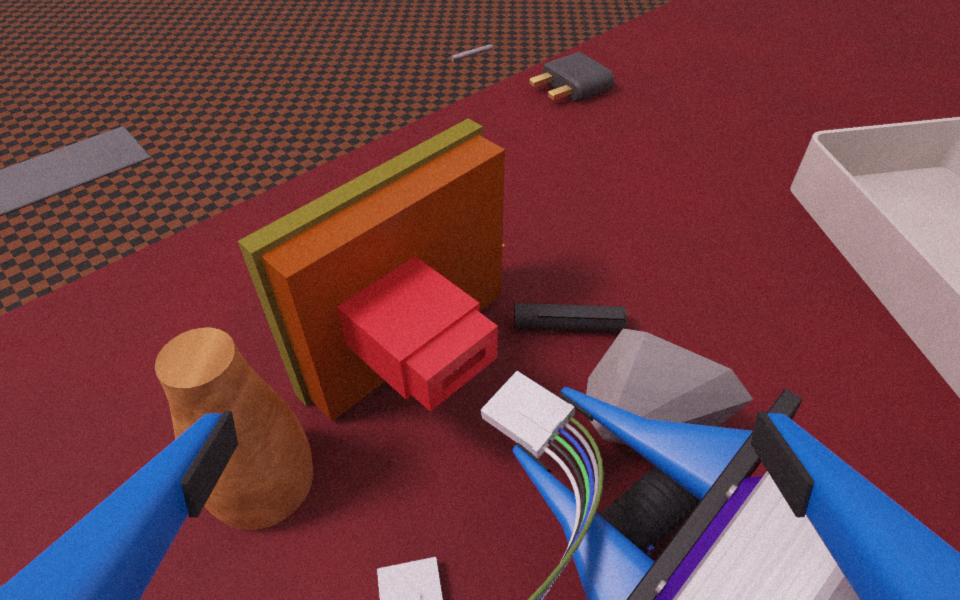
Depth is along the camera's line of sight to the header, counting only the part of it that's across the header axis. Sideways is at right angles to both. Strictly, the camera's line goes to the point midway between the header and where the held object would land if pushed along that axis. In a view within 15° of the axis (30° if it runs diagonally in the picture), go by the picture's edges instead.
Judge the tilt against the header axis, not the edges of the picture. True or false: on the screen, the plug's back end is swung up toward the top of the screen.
True
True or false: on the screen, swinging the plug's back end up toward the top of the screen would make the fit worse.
True
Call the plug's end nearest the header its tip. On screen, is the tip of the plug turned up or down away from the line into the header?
down
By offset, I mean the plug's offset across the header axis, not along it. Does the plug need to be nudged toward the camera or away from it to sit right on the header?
Toward it
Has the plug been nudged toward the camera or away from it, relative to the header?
Away from it
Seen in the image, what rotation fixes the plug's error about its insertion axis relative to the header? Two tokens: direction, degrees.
clockwise 5
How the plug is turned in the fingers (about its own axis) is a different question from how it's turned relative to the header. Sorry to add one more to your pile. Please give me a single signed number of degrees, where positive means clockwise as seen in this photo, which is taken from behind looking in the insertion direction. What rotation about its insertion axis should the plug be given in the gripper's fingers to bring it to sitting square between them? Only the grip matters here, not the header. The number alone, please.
-17
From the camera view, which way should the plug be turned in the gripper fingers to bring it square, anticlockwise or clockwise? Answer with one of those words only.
anticlockwise
